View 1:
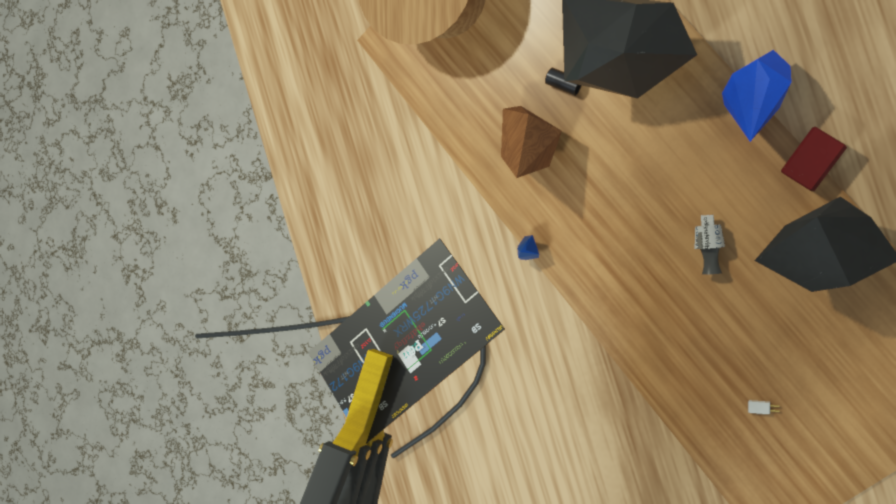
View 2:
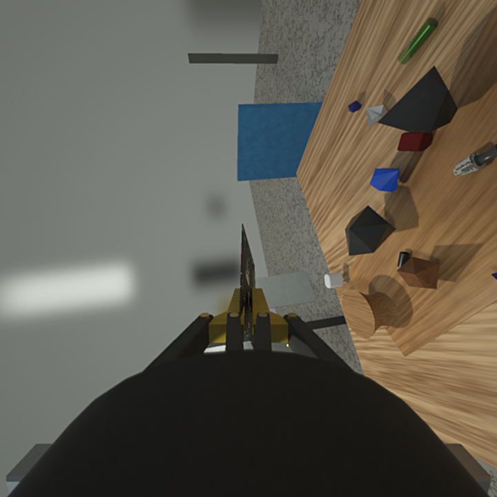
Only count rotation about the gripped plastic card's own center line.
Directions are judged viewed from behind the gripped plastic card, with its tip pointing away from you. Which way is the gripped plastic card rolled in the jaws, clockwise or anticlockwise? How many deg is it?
11.7 deg anticlockwise

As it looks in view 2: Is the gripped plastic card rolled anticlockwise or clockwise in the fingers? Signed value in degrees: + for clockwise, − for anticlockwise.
-11.7

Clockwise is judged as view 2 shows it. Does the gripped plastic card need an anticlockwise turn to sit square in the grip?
No
